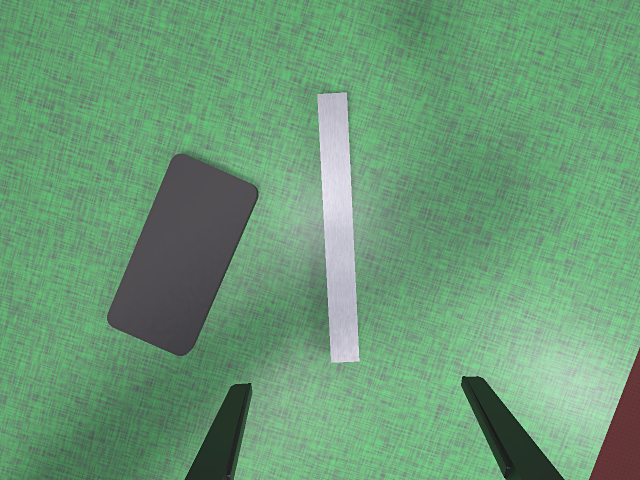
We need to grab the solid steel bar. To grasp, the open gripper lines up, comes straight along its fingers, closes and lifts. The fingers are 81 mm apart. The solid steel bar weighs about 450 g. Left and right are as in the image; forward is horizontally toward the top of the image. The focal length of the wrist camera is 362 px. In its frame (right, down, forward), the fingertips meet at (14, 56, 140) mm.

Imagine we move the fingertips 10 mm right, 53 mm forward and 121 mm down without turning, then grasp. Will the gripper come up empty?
Yes.

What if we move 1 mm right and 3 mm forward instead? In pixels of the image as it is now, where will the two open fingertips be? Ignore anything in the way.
(255, 378) and (464, 371)

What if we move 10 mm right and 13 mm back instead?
(278, 419) and (486, 412)

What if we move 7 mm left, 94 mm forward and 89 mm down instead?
(267, 171) and (399, 166)

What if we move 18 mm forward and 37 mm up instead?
(225, 387) and (512, 378)

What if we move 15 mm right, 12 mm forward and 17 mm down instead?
(294, 341) and (481, 334)

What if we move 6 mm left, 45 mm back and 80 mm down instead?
(268, 398) and (400, 394)

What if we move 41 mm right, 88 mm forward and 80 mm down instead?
(345, 179) and (482, 174)

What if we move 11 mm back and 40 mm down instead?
(268, 370) and (430, 365)
